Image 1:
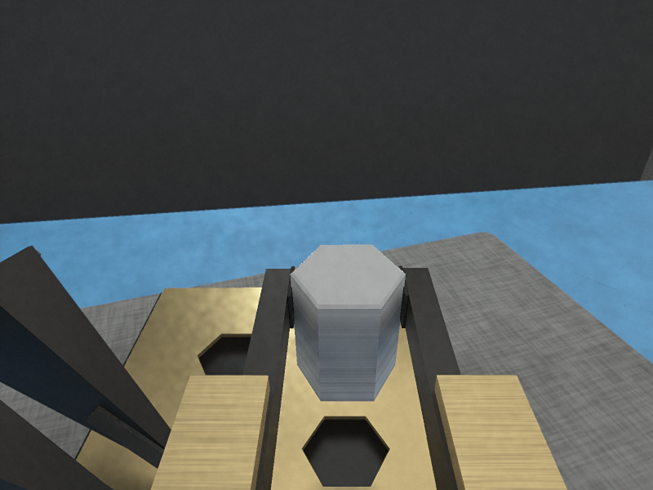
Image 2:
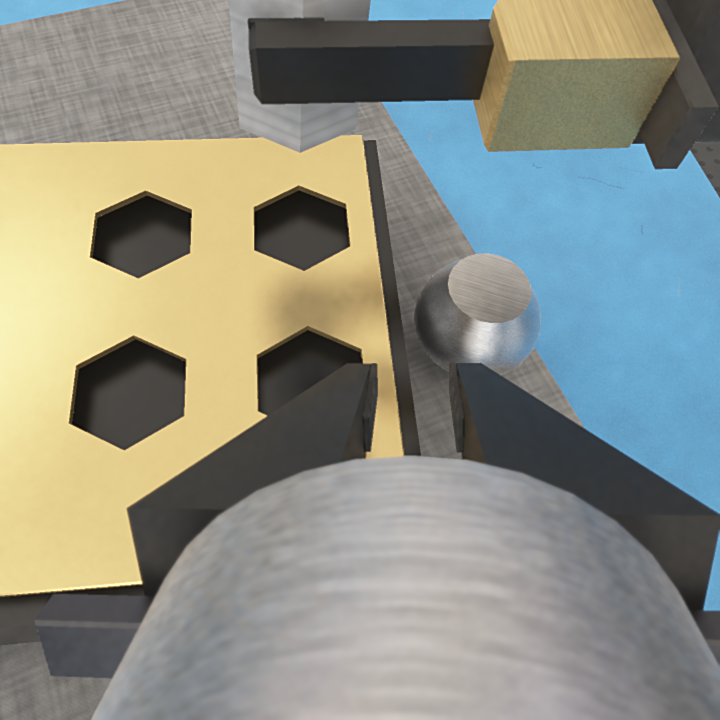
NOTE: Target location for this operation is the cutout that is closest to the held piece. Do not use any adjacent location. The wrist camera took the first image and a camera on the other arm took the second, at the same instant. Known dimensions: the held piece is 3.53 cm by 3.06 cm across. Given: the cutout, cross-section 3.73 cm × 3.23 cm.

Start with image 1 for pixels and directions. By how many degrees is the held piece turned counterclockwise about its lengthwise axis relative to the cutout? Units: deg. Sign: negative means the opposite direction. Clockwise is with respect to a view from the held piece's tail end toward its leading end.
0
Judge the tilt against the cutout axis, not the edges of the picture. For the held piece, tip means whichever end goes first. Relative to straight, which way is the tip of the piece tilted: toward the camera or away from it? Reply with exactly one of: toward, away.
away
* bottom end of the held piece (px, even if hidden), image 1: (346, 366)
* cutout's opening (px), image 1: (345, 448)
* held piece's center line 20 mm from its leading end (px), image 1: (346, 326)
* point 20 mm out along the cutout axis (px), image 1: (346, 418)
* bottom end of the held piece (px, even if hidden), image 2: (296, 107)
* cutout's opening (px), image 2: (301, 226)
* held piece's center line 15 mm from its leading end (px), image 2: (297, 58)
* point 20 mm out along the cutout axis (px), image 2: (299, 185)
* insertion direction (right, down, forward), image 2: [-0.05, 0.46, 0.88]
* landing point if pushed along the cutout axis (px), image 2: (302, 227)
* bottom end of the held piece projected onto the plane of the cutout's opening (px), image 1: (345, 449)
